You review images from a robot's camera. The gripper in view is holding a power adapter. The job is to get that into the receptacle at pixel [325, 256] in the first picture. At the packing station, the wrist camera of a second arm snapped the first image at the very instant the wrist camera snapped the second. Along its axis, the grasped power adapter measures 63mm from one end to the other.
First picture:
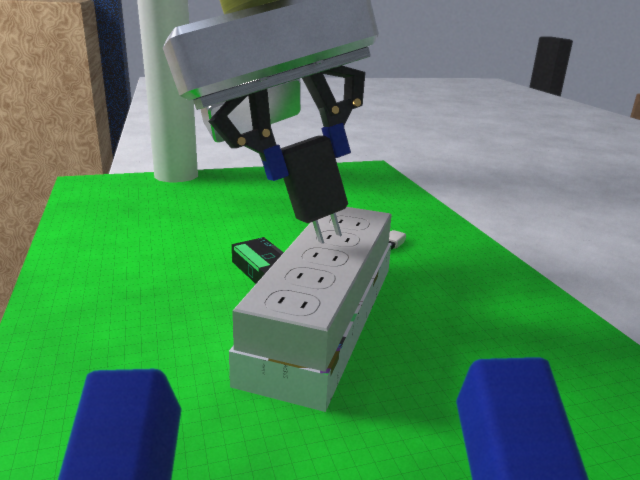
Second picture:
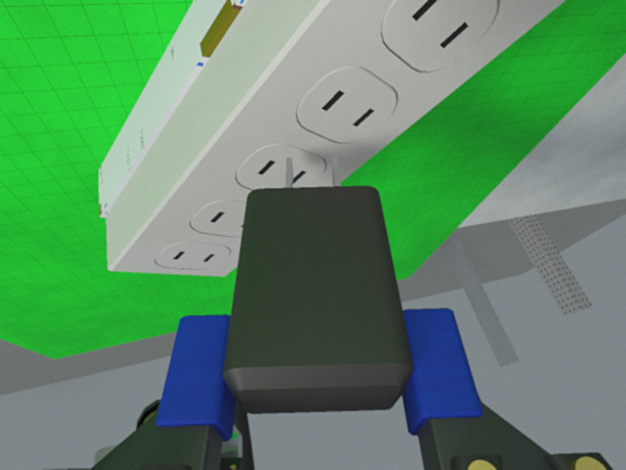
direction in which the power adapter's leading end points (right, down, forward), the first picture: [0.28, 0.92, 0.29]
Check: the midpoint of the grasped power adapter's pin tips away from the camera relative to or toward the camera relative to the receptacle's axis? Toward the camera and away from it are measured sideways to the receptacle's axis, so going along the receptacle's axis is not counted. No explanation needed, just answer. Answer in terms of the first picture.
away
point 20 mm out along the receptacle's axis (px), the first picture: (326, 227)
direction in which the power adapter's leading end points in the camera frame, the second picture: [-0.02, -0.75, 0.66]
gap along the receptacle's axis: 7 mm
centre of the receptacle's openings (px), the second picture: (282, 172)
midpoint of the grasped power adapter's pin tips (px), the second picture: (312, 165)
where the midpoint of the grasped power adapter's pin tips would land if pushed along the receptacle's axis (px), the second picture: (306, 147)
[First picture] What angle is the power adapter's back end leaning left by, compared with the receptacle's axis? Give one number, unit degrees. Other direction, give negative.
+19
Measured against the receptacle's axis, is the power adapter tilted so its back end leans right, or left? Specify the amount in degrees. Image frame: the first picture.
19 degrees left
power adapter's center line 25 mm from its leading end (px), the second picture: (314, 232)
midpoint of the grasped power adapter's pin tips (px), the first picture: (330, 239)
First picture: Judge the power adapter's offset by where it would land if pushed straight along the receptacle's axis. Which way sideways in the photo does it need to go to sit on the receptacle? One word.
left
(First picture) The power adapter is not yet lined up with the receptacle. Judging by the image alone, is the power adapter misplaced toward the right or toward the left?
Toward the right
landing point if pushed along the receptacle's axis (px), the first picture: (329, 248)
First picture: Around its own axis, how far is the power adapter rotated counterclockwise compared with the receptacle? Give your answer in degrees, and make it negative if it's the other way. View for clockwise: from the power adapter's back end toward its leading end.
+42
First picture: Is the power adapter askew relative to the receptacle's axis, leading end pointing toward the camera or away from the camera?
toward
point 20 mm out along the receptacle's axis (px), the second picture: (298, 227)
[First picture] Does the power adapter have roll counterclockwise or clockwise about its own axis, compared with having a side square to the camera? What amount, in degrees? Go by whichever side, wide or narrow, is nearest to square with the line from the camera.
19 degrees counterclockwise
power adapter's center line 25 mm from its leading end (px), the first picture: (319, 202)
